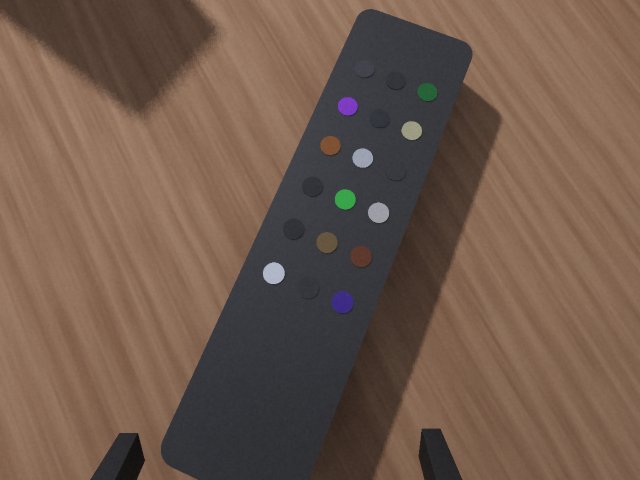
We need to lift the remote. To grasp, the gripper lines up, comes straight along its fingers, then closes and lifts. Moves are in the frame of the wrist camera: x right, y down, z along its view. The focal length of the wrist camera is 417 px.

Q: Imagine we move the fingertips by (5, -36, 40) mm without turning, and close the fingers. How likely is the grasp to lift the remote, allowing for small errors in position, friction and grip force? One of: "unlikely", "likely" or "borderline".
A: borderline

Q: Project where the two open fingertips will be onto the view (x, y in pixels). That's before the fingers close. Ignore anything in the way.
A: (207, 280) and (406, 277)
